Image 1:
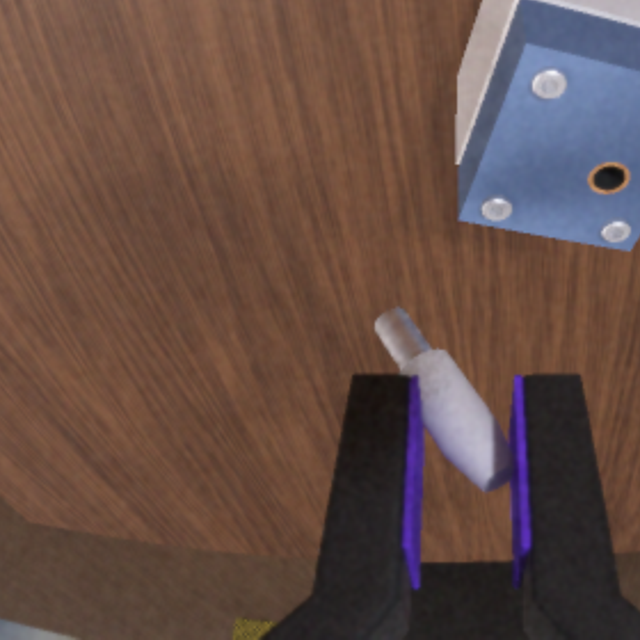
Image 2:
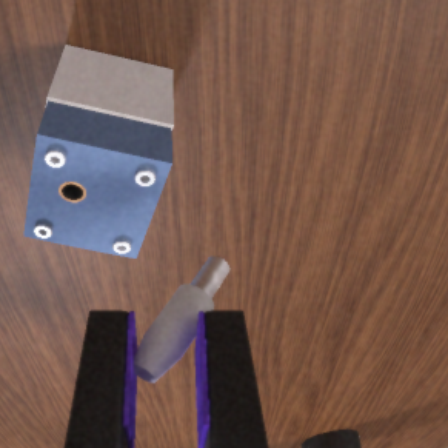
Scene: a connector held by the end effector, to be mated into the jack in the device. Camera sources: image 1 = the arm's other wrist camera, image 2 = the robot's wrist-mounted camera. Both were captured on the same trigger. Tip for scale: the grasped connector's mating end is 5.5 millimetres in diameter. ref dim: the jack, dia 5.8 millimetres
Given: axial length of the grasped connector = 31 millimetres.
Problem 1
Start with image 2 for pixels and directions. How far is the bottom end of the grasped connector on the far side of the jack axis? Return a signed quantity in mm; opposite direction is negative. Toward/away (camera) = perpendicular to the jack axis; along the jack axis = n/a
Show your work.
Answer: Image 2: tip at [220, 262], jack at [72, 192]
Image 1: tip at [388, 317], jack at [609, 178]
Let g be the gap along the axis, d the offset away from image 2's camera, and s the offset to the right in image 2
s ≈ 35.9 mm
In image 2 it looks 9.2 mm out along the axis: 0.7 g + 0.7 d - 0.13 s = 9.2
In image 1 it looks 14.1 mm out along the axis: 0.69 g - 0.68 d - 0.24 s = 14.1
Solving: g = 26.4 mm, d = -6.6 mm
Answer: -6.6

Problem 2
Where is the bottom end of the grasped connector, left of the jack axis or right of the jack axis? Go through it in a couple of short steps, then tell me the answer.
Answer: Tip at [220, 262], jack at [72, 192]
Gap along the axis ≈ 26.4 mm
Pushed straight in, it lands at [212, 181]
Its miss has a component of 139.9 px right
Scale that way ≈ 3.89 px/mm
Offset = 139.9 / 3.89 = 36.0 mm
Answer: right

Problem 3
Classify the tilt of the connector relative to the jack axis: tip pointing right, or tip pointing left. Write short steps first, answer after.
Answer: Tip at [220, 262]
30 mm back along its center line: [146, 369]
If it were straight, that would be at [230, 387]
The difference has a component of 83.4 px left
At about 5.42 px/mm, that's 83.4 / 5.42 = 15.4 mm
Its tail end leans asin(15.4 / 30) = 31° that way, so its tip points right
Answer: right

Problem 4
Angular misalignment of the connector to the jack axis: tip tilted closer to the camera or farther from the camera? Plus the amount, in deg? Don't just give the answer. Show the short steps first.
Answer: If it were straight, the connector would be seen about 52° from end-on
It's seen about 55° from end-on
Its tail end leans 55 - 52 = 3° farther from the camera, so its tip points closer to the camera
Answer: 3° closer
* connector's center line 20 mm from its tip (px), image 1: [455, 416]
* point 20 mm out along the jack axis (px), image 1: [626, 265]
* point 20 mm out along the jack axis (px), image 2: [61, 250]
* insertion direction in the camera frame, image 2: [0.00, -0.59, 0.80]
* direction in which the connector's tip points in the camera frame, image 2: [0.51, -0.51, 0.69]
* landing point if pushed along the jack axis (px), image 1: [399, 196]
